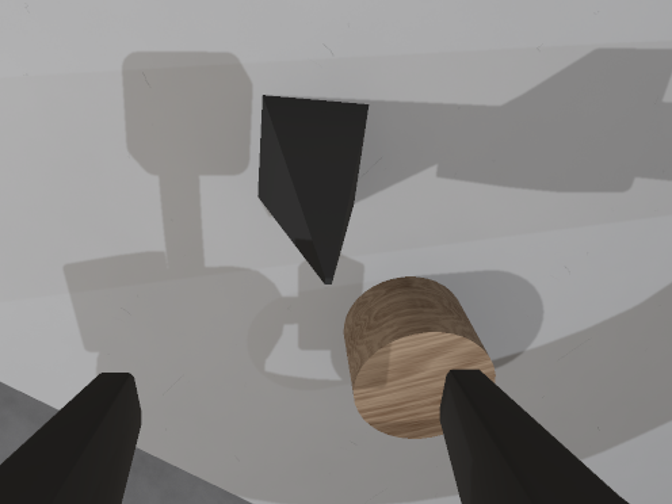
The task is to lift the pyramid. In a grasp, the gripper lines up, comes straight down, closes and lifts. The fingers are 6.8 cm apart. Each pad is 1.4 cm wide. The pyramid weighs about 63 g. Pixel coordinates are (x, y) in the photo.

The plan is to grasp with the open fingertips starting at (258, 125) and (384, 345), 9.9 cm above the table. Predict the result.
It's held firmly, and lifts cleanly.
